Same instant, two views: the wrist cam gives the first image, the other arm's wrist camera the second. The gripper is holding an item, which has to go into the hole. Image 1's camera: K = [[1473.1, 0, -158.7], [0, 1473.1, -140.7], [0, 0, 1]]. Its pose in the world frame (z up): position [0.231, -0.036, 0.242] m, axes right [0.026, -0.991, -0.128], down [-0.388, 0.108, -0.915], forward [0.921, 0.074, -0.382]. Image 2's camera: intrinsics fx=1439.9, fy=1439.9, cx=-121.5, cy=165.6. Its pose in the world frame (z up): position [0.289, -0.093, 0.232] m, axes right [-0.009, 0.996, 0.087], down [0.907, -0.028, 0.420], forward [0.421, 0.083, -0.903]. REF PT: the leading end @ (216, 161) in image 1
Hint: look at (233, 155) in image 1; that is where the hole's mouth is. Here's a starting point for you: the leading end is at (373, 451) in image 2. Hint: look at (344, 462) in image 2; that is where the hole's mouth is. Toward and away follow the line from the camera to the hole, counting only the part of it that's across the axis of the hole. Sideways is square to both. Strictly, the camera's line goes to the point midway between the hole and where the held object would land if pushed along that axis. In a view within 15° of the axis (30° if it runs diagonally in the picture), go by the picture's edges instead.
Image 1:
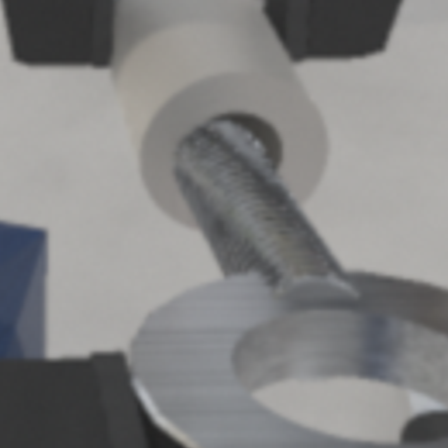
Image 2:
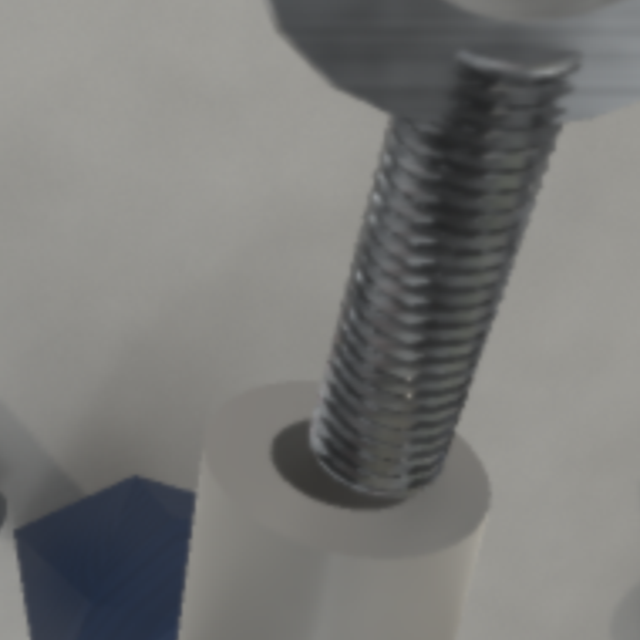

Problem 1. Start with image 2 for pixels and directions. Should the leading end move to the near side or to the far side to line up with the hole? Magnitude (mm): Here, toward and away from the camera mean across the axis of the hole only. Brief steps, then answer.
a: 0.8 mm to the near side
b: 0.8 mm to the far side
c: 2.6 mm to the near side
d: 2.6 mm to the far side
Image 2: leading end at (373, 451), hole at (344, 462)
Image 1: leading end at (216, 161), hole at (233, 155)
Let g be the gap along the axis, d the offset away from image 2's camera, and s the offset to the right in image 2
s ≈ 1.5 mm
In image 2 it looks 1.1 mm out along the axis: 0.8 g + 0.6 d - 0.01 s = 1.1
In image 1 it looks -1.6 mm across the axis (right is positive): -0.71 d - 0.7 s = -1.6
Solving: g = 0.8 mm, d = 0.8 mm
=> a
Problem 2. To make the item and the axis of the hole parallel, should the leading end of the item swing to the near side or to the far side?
Near side
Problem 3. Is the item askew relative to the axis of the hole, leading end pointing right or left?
Left
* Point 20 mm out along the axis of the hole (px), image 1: (294, 296)
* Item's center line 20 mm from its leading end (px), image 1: (276, 264)
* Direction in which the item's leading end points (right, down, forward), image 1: [0.02, -0.18, 0.98]
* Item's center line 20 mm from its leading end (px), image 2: (452, 189)
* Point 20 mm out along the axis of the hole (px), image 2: (399, 168)
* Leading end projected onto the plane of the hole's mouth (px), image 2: (371, 461)
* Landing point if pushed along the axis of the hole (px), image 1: (214, 156)
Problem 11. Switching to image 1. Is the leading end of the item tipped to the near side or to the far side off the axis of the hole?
Far side
